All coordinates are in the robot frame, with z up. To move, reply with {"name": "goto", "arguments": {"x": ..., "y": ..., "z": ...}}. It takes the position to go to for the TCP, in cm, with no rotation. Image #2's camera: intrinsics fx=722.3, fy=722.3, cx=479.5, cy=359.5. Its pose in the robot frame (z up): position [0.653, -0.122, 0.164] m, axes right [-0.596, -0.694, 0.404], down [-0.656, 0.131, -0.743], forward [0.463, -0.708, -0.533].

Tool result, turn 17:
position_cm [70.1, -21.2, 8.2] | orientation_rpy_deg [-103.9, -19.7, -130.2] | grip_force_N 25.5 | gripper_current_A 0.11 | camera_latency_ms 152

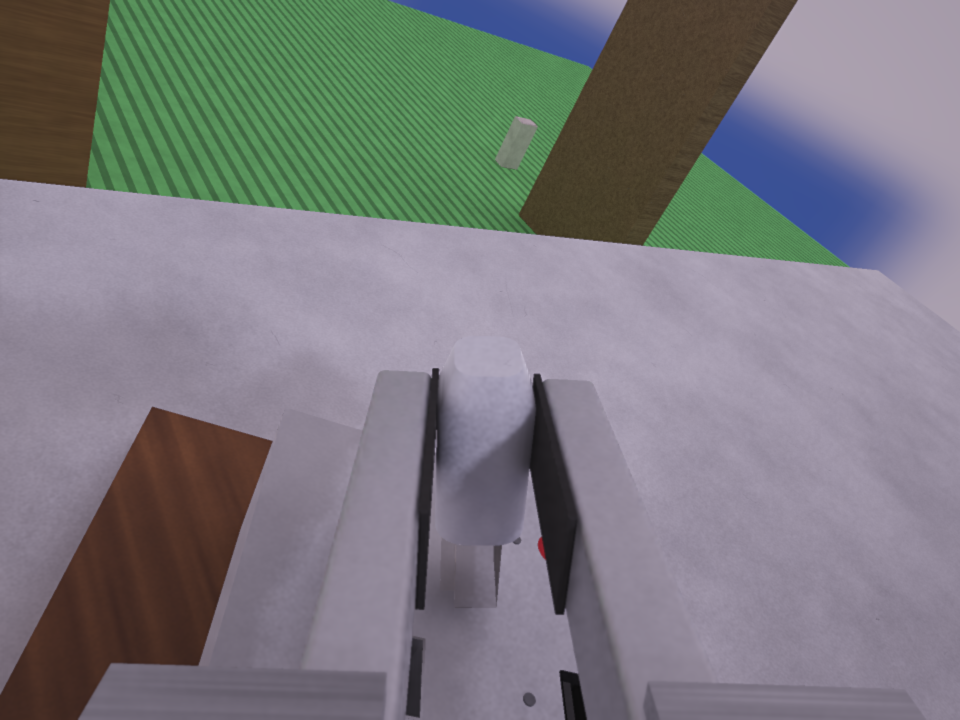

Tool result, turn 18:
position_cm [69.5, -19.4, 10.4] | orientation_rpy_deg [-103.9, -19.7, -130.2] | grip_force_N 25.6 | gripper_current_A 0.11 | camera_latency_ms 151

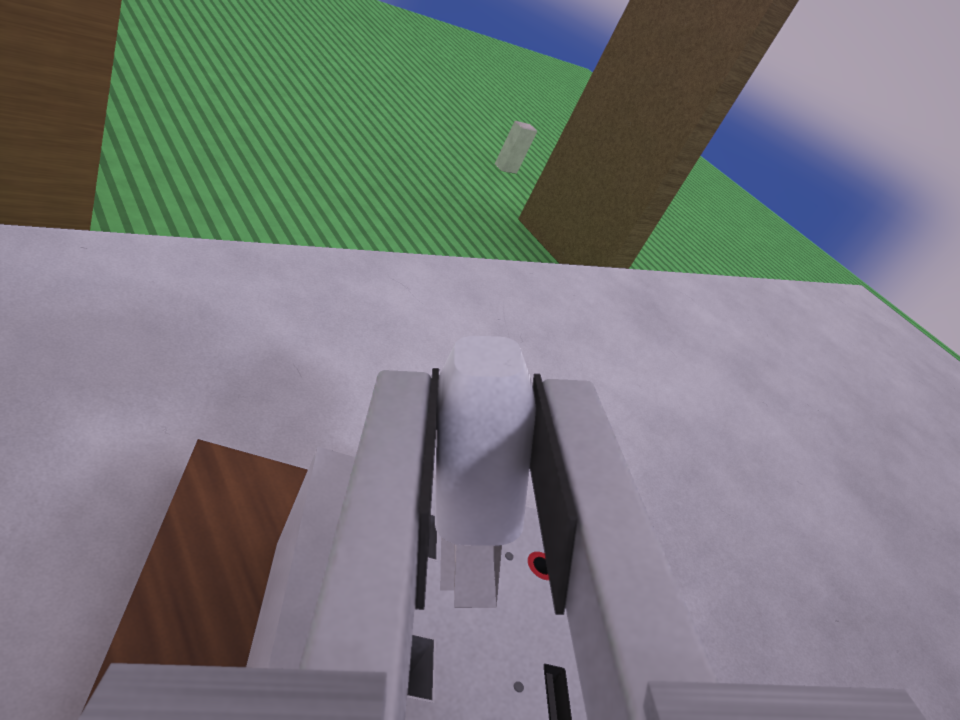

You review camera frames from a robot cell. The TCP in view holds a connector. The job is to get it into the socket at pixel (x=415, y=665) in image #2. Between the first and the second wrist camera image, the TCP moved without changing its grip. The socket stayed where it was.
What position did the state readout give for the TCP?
[69.5, -19.4, 10.4]
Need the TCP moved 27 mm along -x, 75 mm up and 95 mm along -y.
{"name": "goto", "arguments": {"x": 66.8, "y": -28.9, "z": 17.9}}
